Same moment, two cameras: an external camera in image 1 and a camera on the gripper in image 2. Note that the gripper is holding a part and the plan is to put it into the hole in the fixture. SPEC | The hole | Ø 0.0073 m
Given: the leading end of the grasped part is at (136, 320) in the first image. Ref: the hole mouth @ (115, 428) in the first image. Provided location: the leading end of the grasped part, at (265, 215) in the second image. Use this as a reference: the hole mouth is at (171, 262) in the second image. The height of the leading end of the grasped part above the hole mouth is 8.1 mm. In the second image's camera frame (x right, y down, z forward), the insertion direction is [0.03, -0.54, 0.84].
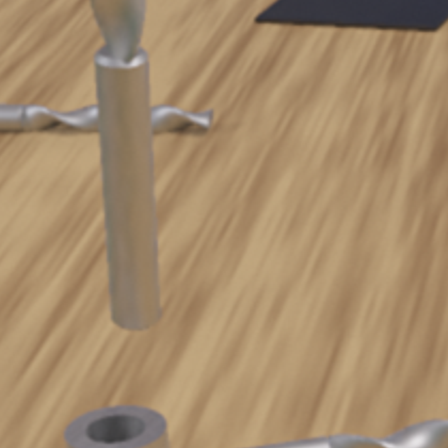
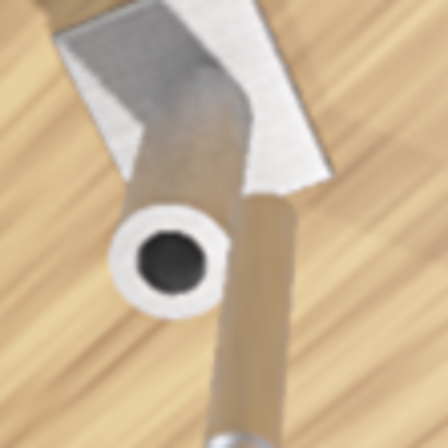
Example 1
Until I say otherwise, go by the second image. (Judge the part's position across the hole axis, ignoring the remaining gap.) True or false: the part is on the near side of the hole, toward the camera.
True
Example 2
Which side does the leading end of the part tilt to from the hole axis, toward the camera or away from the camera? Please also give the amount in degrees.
toward, 8 degrees
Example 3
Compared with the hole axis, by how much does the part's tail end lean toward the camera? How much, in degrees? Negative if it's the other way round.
-8
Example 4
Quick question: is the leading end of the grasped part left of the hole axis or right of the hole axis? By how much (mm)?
right, 8.1 mm
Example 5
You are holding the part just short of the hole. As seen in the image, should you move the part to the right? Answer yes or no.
No
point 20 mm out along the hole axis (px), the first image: (94, 274)
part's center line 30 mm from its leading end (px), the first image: (123, 95)
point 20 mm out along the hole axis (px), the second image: (151, 362)
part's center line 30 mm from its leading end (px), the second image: (244, 423)
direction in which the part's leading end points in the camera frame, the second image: [0.04, -0.66, 0.75]
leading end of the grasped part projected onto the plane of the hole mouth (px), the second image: (268, 179)
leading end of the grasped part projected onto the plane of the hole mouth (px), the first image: (143, 379)
